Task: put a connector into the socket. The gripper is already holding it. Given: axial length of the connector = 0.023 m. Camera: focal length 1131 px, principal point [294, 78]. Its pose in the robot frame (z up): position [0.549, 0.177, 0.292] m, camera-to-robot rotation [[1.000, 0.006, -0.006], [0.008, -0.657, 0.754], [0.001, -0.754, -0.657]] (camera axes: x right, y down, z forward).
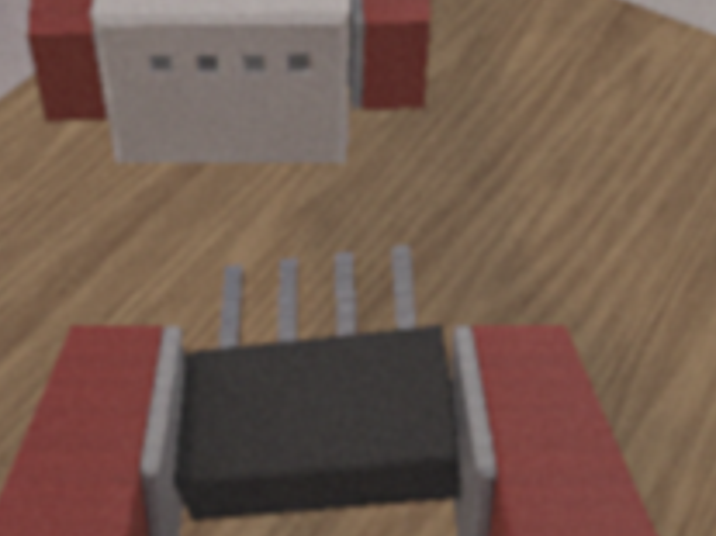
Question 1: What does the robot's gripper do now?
Turn the connector 10° clockwise, as seen from its tail end. Shift the connector 0.95 cm to the left and 0.11 cm away from the viewer. Then push it straight in.

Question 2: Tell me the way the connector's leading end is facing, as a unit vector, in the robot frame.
[0.01, 1.00, -0.01]

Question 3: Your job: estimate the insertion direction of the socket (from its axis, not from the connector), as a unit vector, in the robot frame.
[0.00, 1.00, 0.00]

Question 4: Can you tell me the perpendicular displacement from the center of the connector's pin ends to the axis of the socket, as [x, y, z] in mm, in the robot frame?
[-9.5, 0.0, -0.7]

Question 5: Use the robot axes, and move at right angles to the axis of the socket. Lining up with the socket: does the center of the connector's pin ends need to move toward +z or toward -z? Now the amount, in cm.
-z, 0.07 cm

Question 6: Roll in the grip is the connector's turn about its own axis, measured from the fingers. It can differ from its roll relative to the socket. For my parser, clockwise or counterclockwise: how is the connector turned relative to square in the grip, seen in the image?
counterclockwise

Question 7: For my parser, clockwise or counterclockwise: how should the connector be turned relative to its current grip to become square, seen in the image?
clockwise
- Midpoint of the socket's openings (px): [230, 64]
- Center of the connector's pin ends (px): [317, 261]
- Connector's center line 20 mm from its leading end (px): [318, 461]
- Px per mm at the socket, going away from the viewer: 6.9
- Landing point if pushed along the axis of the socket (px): [316, 59]
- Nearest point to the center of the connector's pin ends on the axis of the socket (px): [212, 265]
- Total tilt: 1°
